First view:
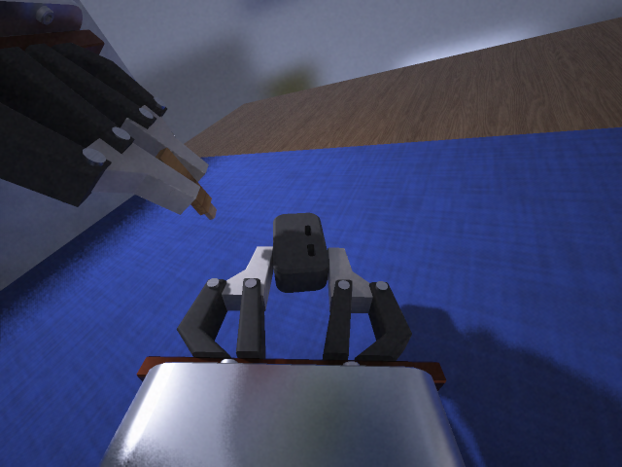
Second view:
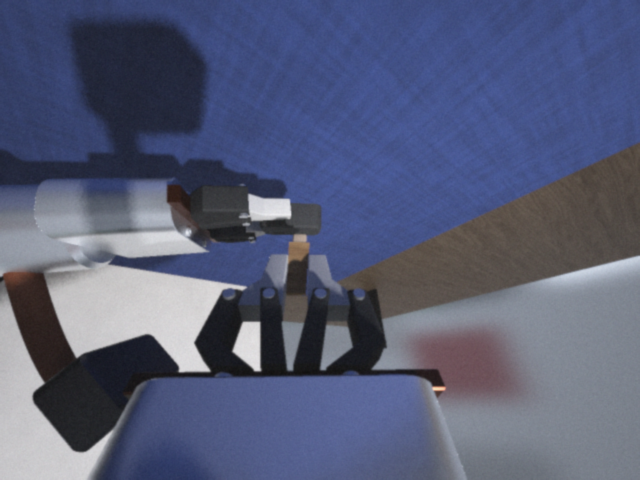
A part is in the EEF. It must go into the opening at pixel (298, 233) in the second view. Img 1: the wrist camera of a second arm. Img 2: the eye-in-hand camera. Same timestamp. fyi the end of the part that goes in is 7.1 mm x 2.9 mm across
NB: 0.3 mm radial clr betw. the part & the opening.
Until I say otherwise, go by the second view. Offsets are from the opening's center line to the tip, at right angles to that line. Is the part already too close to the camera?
Yes

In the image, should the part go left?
Yes

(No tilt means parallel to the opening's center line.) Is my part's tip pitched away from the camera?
Yes.

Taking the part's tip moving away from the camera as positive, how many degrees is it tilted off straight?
20°

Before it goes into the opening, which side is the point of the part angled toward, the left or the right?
It's angled toward the right.

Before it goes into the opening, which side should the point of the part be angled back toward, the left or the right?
It should be angled back toward the left.

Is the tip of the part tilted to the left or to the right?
The tip is tilted to the right.
